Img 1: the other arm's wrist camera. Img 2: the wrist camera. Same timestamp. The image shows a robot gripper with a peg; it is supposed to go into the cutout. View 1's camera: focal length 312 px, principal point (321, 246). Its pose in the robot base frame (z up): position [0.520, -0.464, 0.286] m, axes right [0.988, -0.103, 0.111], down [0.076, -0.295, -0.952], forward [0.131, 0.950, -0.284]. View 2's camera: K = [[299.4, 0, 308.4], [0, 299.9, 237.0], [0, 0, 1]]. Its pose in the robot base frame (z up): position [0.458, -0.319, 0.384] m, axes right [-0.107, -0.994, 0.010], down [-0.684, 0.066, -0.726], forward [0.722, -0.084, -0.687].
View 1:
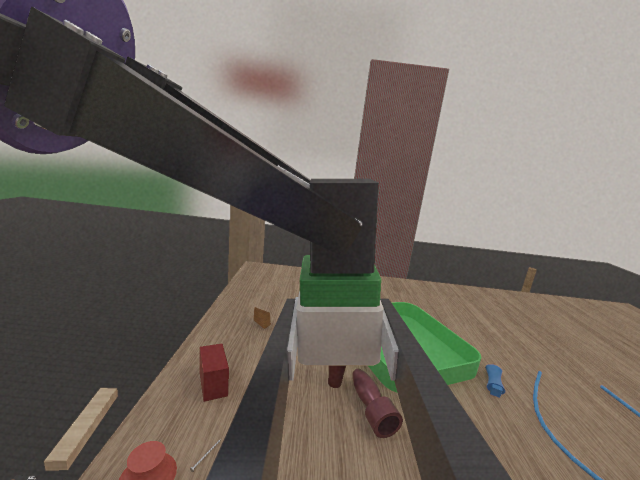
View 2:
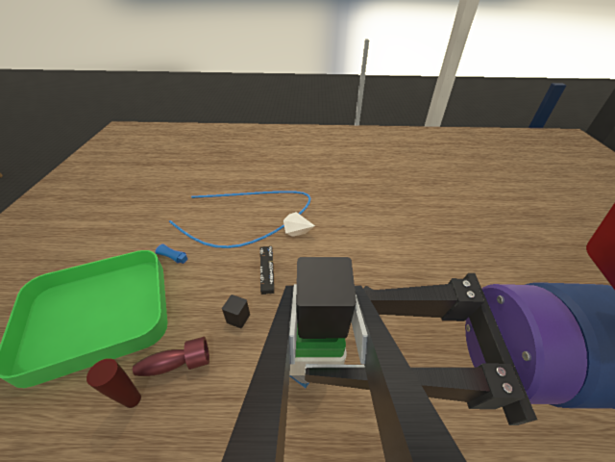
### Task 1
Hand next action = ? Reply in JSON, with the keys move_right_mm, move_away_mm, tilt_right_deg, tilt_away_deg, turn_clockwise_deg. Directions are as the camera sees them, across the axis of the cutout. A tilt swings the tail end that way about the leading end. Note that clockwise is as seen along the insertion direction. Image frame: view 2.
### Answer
{"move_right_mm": -4.9, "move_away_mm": -1.0, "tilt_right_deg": 0, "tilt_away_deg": 0, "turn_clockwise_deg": 0}
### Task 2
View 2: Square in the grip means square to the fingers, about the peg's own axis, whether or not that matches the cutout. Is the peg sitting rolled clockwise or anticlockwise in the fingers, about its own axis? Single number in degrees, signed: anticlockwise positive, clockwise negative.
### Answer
0
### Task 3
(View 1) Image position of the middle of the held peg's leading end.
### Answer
(340, 262)
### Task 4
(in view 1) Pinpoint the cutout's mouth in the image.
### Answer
(338, 266)
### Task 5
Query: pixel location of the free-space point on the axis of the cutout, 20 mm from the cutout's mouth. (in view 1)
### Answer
(339, 223)
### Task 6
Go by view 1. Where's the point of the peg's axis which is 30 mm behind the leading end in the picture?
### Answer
(341, 194)
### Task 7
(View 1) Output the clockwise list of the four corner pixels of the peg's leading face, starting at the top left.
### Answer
(312, 253), (366, 253), (375, 273), (310, 273)
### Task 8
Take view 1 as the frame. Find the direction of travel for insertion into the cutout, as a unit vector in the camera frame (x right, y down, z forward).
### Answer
[0.00, 0.96, 0.28]
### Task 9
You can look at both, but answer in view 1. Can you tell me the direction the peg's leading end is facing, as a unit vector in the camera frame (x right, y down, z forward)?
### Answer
[0.00, 0.96, 0.28]
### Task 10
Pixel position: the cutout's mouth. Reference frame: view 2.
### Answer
(313, 318)
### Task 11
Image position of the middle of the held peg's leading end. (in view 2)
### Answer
(322, 315)
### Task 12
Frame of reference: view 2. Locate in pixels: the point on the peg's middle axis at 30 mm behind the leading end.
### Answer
(324, 286)
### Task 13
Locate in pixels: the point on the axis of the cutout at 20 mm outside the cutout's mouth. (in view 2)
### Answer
(313, 301)
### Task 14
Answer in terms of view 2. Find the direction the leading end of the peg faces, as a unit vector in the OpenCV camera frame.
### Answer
[0.00, 0.65, 0.76]
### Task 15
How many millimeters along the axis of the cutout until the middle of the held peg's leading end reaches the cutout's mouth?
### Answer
3 mm
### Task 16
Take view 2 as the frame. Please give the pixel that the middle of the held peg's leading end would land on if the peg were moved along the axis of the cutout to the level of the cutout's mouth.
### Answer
(322, 317)
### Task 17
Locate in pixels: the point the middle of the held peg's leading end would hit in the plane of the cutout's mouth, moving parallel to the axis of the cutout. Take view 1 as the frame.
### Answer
(340, 269)
